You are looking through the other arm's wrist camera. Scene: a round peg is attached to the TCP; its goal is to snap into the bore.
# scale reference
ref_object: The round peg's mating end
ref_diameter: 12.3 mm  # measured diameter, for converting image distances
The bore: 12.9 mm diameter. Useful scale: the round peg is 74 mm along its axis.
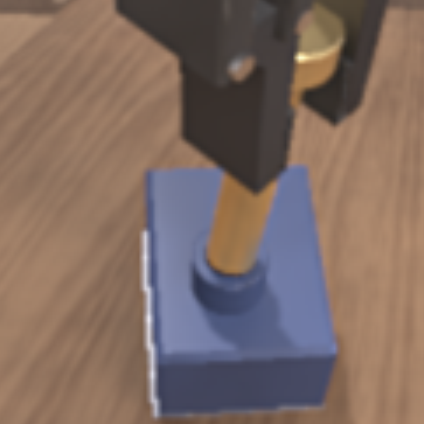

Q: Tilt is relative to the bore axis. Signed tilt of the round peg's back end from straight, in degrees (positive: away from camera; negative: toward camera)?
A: +6°

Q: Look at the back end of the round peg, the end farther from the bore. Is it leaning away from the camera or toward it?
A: Away
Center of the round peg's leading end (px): [231, 253]
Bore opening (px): [230, 255]
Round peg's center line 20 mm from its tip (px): [244, 199]
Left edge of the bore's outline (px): [204, 252]
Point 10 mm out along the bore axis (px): [233, 231]
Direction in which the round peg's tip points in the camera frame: [-0.23, 0.70, 0.68]
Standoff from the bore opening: 2.7 mm
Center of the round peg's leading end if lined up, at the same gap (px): [231, 249]
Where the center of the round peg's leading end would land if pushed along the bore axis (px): [230, 259]
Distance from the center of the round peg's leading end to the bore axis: 1.3 mm
